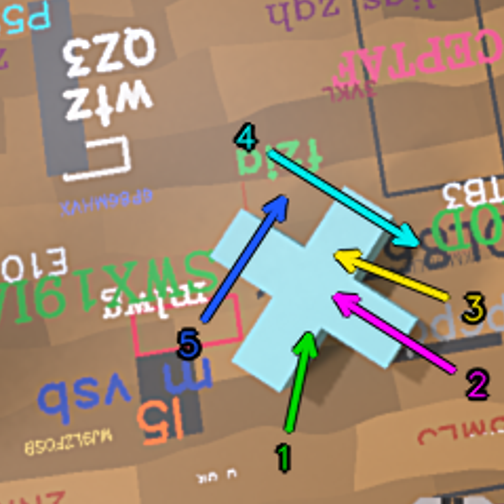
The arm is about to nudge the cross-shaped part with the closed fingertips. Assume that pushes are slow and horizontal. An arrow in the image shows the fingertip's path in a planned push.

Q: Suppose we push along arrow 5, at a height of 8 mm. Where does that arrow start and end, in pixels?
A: From (204, 319) to (282, 199)

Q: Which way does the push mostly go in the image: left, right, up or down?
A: up

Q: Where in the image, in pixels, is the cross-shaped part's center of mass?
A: (319, 288)

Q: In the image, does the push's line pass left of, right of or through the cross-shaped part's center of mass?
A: Left of it

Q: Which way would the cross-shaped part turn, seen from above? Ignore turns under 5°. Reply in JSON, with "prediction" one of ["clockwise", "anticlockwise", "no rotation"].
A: {"prediction": "clockwise"}
